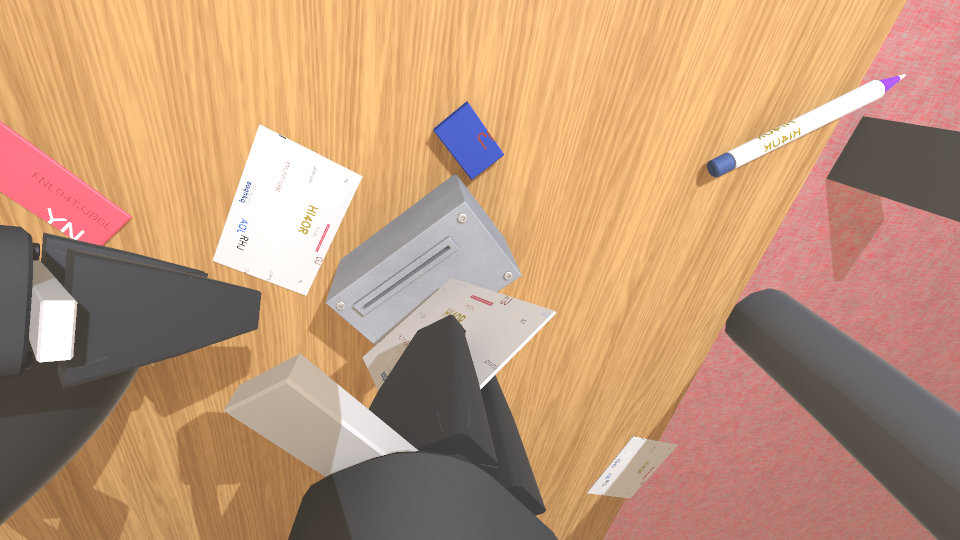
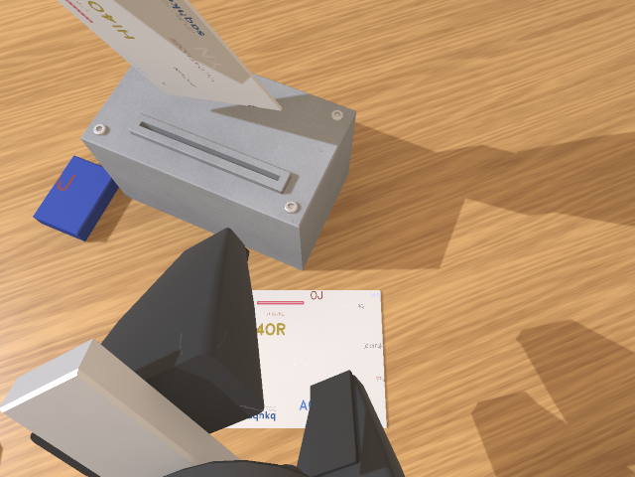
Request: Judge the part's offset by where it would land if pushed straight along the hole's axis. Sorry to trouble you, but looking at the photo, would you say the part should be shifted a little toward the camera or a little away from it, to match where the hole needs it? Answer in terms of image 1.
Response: toward
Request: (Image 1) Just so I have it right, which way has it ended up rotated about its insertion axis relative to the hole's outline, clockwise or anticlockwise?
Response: Clockwise
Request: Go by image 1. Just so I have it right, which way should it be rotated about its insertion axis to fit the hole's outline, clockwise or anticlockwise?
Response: Anticlockwise
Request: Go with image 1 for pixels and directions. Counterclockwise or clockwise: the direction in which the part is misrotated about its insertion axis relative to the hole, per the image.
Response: clockwise
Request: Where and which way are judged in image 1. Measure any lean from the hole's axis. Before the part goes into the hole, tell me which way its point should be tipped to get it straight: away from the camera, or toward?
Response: Toward
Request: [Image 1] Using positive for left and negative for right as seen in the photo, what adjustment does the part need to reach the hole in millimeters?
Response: +2.5 mm
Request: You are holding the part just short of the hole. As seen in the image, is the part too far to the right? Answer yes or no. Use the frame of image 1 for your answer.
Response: Yes
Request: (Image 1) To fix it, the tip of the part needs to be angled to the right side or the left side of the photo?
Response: It needs to be angled to the right side.
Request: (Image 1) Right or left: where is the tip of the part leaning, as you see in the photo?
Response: left
